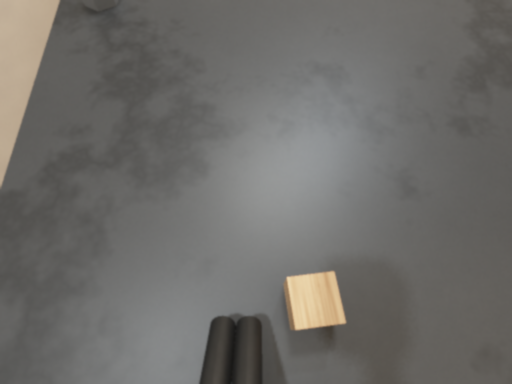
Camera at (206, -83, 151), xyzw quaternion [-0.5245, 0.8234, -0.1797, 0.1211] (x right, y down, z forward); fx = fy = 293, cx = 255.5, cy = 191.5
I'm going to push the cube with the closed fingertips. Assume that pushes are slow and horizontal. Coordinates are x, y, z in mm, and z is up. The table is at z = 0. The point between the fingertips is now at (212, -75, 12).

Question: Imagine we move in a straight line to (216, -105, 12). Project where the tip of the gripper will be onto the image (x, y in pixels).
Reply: (293, 285)

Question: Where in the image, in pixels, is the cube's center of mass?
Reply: (311, 301)

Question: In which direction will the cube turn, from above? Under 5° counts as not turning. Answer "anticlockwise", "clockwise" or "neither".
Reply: clockwise

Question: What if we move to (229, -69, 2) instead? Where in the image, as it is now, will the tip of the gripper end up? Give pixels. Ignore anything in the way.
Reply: (213, 294)
